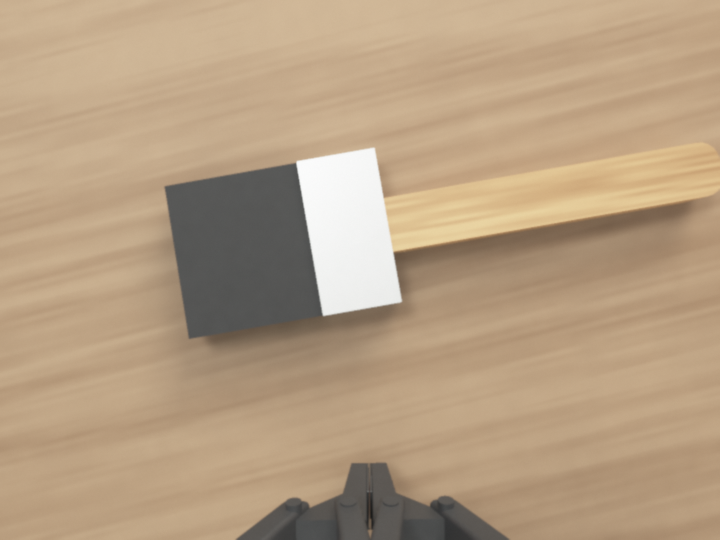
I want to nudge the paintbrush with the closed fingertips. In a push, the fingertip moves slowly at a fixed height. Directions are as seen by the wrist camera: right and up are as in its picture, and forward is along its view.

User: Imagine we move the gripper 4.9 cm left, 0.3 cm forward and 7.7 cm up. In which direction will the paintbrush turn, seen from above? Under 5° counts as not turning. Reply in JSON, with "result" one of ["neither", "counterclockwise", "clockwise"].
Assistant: {"result": "clockwise"}

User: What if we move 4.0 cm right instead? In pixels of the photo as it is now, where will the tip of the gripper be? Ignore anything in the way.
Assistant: [488, 480]

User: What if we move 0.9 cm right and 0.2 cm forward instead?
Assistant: [394, 477]
